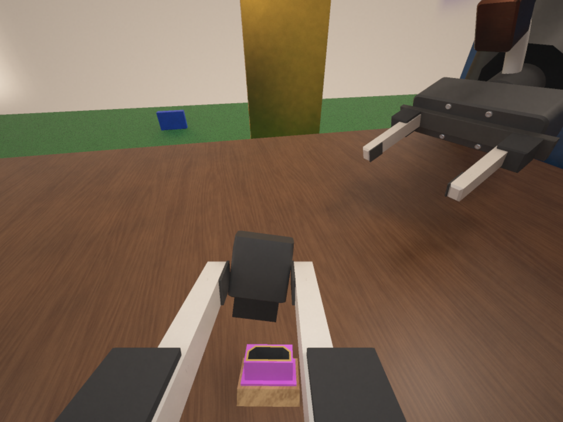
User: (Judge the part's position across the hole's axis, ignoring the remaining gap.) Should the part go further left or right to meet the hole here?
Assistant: right
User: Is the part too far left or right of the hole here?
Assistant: left
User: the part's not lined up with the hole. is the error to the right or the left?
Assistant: to the left
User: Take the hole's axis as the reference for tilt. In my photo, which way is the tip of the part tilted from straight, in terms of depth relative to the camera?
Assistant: Toward the camera
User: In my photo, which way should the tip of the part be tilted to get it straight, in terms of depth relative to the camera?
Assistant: Away from the camera
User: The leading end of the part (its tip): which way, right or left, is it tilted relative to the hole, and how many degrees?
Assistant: Left, 8.4°
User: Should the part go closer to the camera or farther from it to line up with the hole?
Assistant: Farther
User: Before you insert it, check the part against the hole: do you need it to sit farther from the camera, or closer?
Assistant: Farther
